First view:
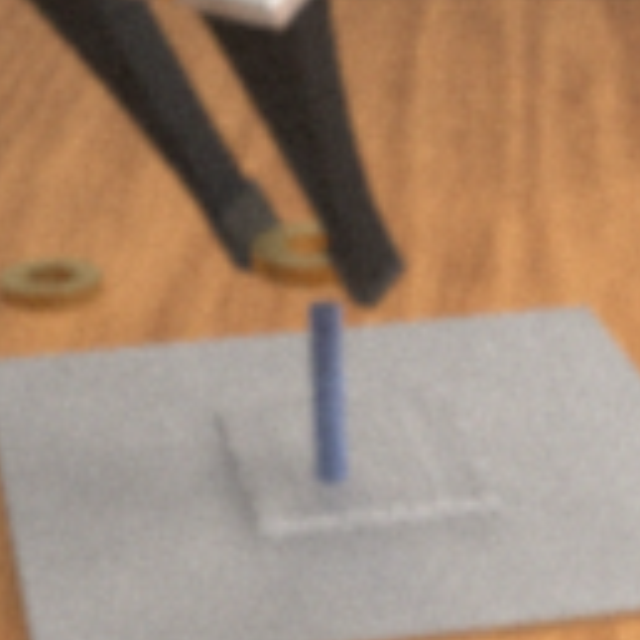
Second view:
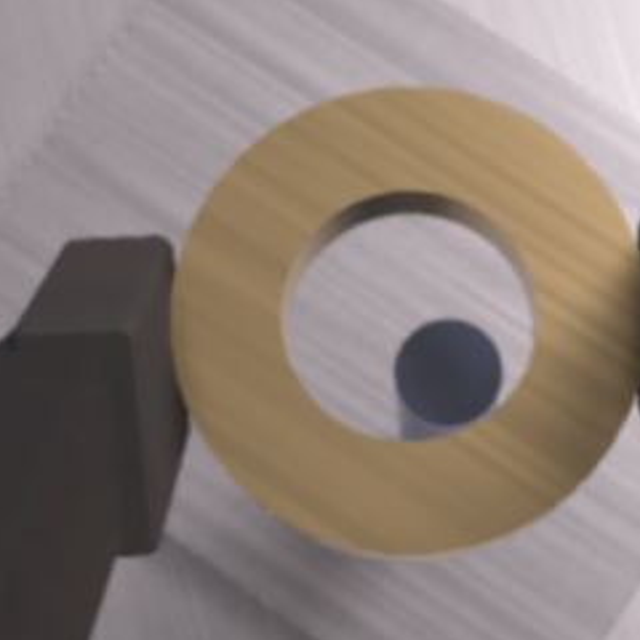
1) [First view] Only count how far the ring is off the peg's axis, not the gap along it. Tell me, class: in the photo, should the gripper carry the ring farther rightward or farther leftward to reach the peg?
It should carry it farther rightward.

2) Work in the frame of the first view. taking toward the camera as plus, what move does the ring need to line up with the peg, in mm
+2.8 mm

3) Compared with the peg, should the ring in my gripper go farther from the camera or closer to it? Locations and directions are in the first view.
It should go closer to the camera.

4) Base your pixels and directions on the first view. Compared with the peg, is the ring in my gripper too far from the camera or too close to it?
It's too far from the camera.
